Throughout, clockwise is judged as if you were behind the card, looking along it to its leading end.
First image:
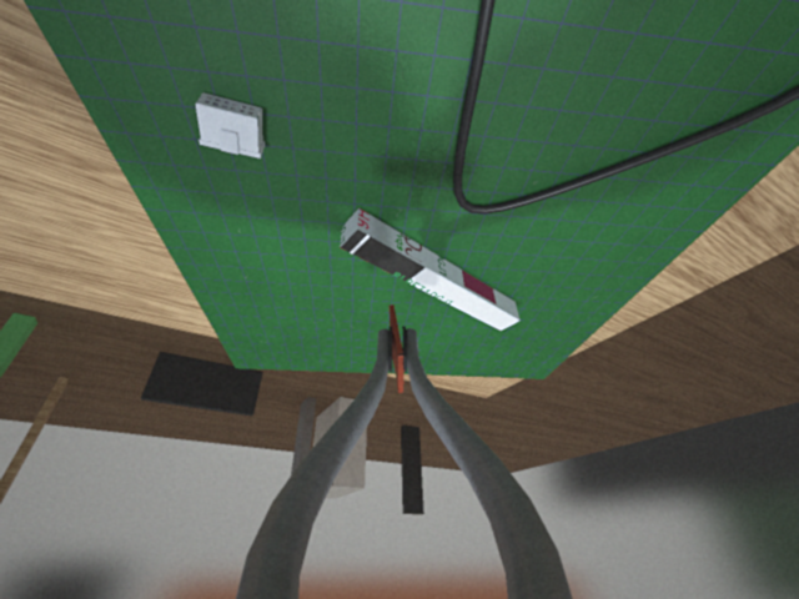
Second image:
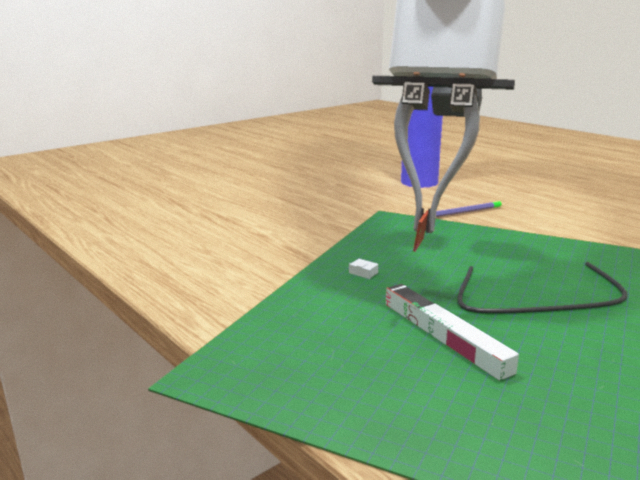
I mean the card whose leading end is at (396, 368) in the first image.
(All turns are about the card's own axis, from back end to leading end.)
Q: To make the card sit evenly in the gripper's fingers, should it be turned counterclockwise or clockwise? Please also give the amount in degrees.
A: clockwise, 8.1°
